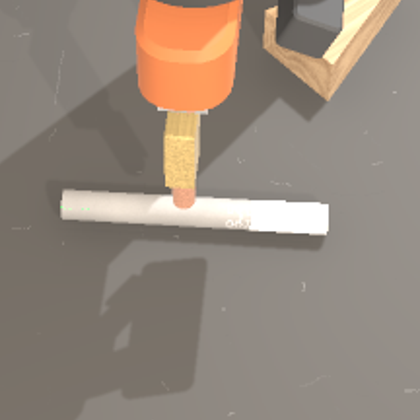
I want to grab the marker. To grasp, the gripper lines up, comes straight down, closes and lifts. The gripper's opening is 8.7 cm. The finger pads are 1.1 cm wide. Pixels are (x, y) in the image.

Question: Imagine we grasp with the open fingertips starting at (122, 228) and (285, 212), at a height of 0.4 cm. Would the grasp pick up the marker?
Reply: No
